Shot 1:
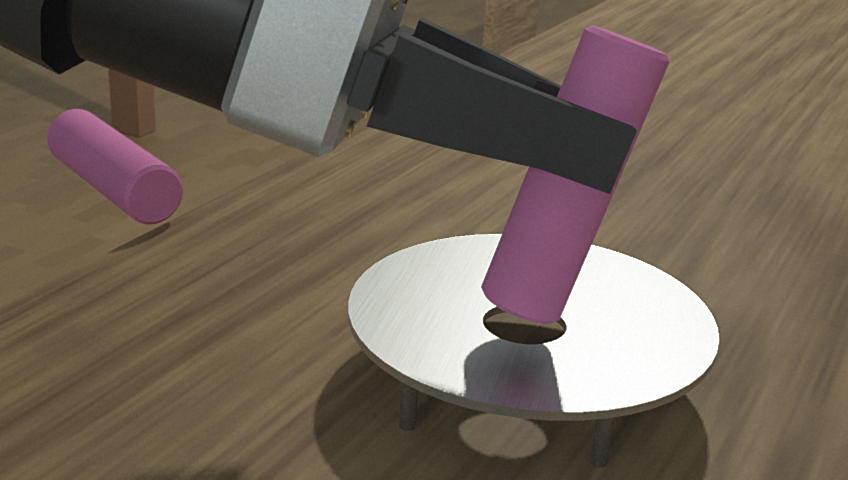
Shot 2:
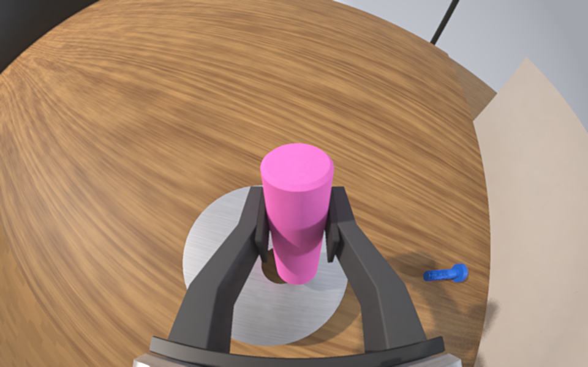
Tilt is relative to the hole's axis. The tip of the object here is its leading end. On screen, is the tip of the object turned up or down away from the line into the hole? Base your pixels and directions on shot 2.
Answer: down
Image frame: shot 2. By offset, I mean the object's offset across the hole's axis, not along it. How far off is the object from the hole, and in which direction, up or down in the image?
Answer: 2.6 mm down
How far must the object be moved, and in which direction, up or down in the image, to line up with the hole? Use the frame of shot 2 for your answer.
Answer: 2.6 mm up
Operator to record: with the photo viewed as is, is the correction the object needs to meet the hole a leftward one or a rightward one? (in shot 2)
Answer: Leftward
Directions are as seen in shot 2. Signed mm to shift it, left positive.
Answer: 9.4 mm
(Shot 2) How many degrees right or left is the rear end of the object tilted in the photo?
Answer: 9° left.
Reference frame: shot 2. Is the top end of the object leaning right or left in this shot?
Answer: Left.
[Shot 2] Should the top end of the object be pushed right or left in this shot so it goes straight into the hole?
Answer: Right.
